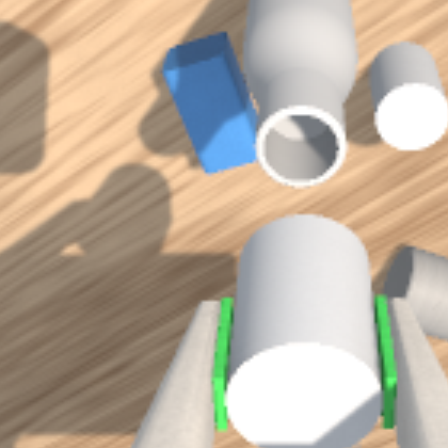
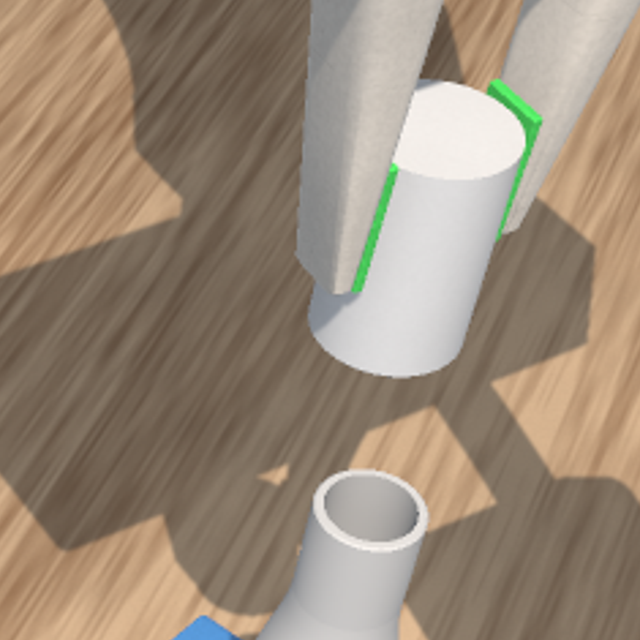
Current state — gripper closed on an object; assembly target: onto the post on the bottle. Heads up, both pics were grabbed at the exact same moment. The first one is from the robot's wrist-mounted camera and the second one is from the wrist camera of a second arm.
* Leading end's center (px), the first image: (304, 268)
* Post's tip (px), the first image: (300, 148)
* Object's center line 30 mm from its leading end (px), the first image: (304, 396)
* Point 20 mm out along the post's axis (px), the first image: (301, 205)
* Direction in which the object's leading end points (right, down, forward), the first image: [0.01, -0.58, 0.82]
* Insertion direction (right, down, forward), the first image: [0.01, -0.58, 0.82]
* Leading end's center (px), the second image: (385, 326)
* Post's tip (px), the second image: (371, 507)
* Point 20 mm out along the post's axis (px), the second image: (400, 405)
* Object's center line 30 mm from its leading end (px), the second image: (437, 136)
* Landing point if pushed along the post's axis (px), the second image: (343, 482)
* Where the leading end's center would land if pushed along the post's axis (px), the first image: (302, 177)
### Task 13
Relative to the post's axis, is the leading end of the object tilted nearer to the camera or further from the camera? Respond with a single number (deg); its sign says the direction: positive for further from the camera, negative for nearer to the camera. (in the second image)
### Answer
0
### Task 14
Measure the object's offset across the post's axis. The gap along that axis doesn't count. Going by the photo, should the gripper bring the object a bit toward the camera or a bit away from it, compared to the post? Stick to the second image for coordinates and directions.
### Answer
A bit toward the camera, 4.0 mm.
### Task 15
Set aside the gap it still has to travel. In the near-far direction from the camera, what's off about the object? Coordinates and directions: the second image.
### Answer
It's too far from the camera.
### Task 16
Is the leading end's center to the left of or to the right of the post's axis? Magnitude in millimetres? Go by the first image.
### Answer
Right, 0.3 mm
